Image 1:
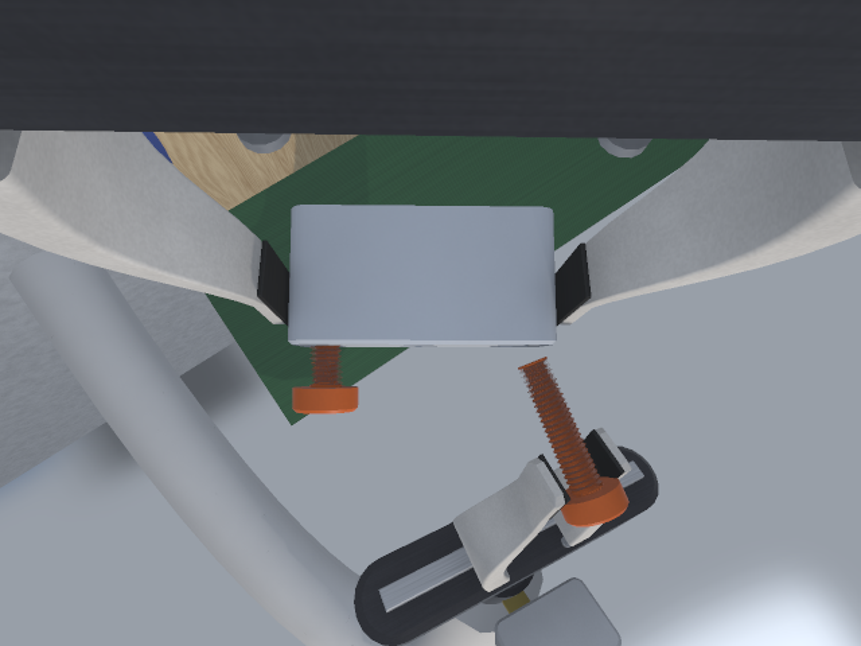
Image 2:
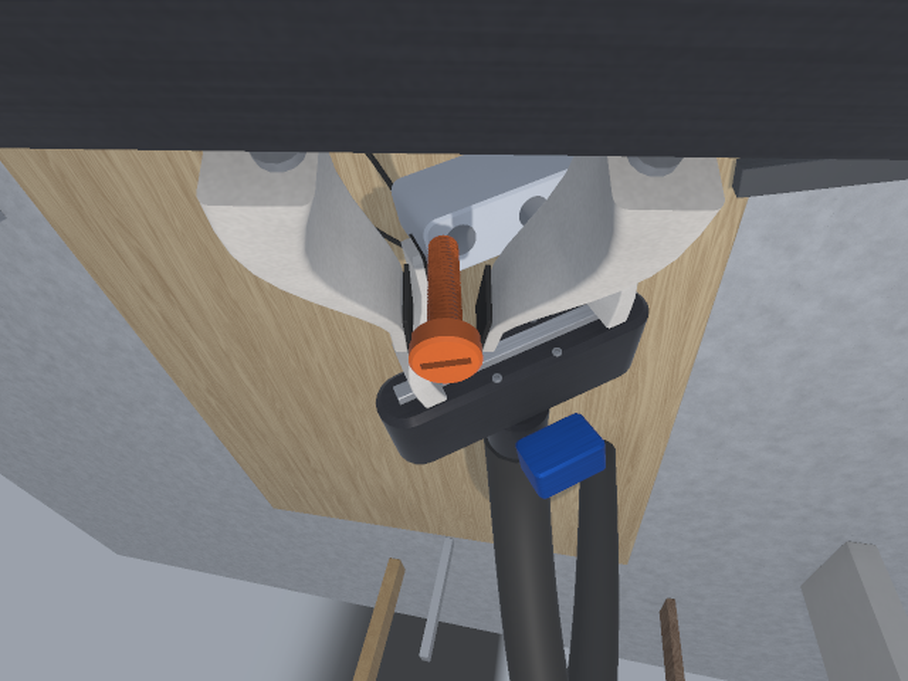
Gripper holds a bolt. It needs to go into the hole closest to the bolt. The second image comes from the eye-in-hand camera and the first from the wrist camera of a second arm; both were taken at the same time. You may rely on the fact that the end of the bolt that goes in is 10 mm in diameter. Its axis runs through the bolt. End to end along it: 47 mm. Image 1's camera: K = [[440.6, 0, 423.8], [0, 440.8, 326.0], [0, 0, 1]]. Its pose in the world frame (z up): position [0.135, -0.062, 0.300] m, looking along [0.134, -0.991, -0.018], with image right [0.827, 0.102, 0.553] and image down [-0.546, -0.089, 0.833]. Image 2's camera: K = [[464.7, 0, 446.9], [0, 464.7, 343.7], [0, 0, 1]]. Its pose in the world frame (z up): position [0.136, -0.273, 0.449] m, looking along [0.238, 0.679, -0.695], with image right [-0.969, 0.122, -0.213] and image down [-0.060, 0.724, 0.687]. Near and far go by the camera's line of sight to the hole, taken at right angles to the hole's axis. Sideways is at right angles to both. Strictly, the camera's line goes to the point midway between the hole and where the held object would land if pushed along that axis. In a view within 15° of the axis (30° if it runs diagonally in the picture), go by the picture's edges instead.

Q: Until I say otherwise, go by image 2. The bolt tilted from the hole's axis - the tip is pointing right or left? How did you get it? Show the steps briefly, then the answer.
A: Tip at (443, 247)
30 mm back along its center line: (444, 314)
If it were straight, that would be at (482, 297)
The difference has a component of 40.0 px left
At about 3.63 px/mm, that's 40.0 / 3.63 = 11.0 mm
Its back end leans asin(11.0 / 30) = 22° that way, so its tip points right
=> Right

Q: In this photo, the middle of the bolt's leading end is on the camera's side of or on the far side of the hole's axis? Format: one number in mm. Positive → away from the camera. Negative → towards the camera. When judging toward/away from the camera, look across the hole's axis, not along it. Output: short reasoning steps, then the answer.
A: Image 2: tip at (443, 247), hole at (460, 240)
Image 1: tip at (531, 362), hole at (509, 346)
Let g be the gap along the axis, d the offset away from image 2's camera, and s the offset to the right in image 2
s ≈ -5.7 mm
In image 2 it looks -2.1 mm out along the axis: 0.58 g + 0.81 d + 0.03 s = -2.1
In image 1 it looks 5.0 mm out along the axis: 1.0 g - 0.04 d + 0.01 s = 5.0
Solving: g = 4.8 mm, d = -5.8 mm
=> -5.8

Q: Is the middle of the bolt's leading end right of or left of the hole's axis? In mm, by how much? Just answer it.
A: 5.7 mm left
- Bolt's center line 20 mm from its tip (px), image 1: (558, 423)
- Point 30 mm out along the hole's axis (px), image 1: (511, 447)
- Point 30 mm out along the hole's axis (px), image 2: (500, 286)
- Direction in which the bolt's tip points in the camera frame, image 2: [-0.02, -0.76, 0.65]
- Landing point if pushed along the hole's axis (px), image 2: (438, 240)
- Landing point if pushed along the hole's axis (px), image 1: (531, 346)

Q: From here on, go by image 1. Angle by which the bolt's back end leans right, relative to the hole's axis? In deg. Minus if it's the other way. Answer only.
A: 22

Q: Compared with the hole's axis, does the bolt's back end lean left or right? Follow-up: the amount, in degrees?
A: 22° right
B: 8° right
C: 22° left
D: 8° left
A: A
